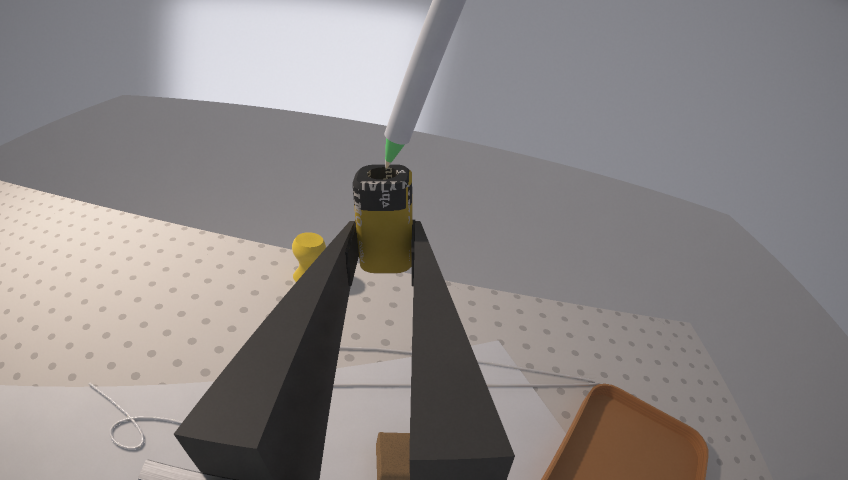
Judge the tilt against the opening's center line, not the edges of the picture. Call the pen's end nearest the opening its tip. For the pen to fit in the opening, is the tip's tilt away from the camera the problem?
Yes

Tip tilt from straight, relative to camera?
13° away from the camera.

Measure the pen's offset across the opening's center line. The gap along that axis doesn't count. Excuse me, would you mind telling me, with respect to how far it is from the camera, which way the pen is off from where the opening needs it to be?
Too near the camera

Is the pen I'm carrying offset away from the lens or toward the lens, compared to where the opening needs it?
It's offset toward the lens.

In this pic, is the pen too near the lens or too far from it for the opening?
Too near

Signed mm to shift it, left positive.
1.5 mm

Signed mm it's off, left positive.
-1.5 mm

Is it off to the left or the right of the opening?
right

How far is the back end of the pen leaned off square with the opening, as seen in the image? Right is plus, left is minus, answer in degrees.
18°
